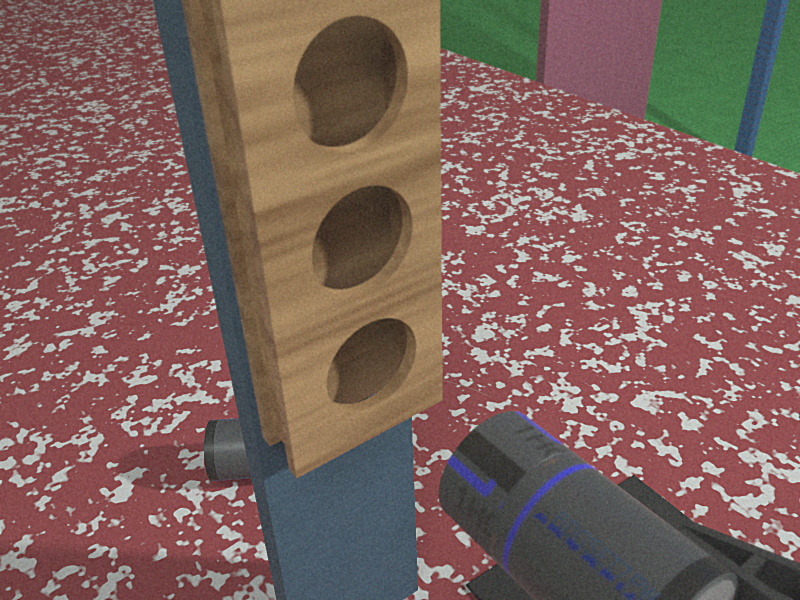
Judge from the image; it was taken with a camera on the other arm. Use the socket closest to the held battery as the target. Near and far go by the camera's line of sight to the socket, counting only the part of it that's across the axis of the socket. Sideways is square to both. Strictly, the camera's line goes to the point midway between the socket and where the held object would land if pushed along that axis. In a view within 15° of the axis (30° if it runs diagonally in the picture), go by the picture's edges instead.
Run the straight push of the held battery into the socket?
Yes. It's lined up and straight, so push it straight in.
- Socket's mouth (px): (373, 366)
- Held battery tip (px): (485, 463)
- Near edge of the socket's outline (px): (344, 341)
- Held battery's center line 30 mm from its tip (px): (596, 558)
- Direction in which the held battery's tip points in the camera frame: [-0.59, -0.42, 0.69]
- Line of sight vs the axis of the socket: 48.7°
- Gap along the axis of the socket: 41.4 mm
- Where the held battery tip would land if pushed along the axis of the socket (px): (373, 365)
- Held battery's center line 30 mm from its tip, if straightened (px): (595, 560)
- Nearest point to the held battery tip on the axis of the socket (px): (484, 464)
